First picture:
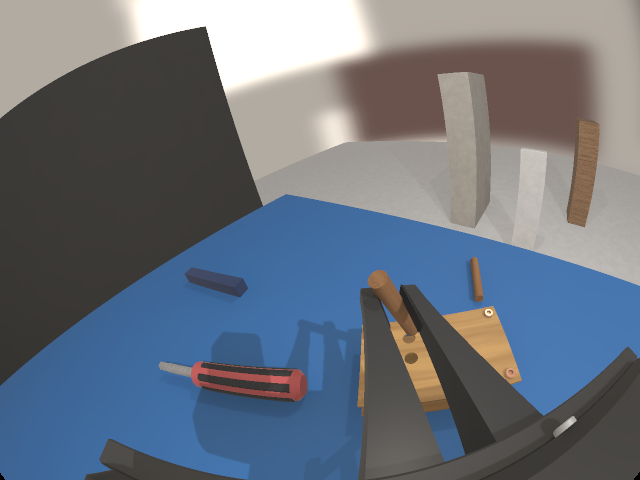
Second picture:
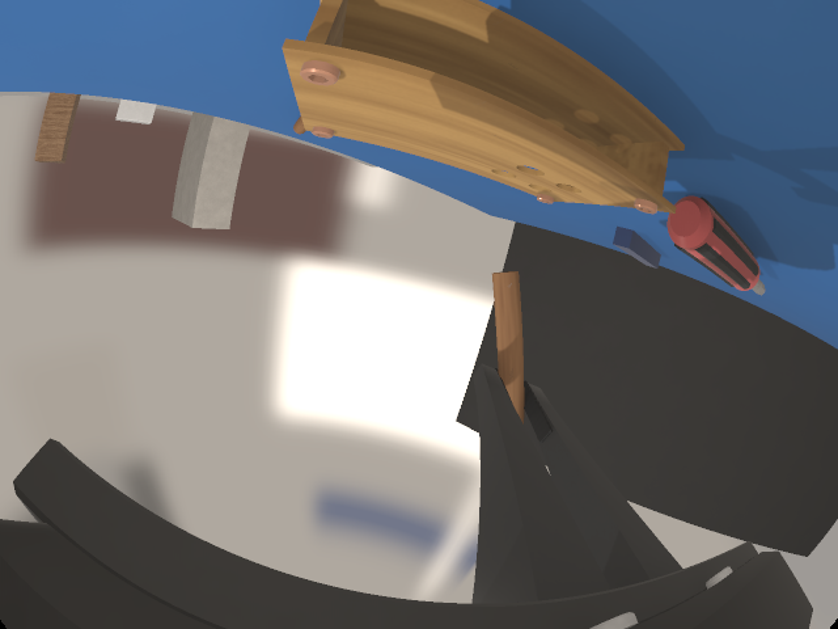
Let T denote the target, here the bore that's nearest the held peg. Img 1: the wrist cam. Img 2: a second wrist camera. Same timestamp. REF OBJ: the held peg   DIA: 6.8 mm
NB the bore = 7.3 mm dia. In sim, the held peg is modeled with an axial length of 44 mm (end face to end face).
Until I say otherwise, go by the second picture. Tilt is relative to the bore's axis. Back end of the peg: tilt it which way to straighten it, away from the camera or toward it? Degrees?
Away from the camera, 2.4°
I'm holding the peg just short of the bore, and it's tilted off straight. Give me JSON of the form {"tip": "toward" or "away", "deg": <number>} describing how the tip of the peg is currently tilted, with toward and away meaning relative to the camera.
{"tip": "away", "deg": 2.4}
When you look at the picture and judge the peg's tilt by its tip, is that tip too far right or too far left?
The tip is too far left.
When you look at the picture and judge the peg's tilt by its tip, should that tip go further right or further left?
The tip should go further right.
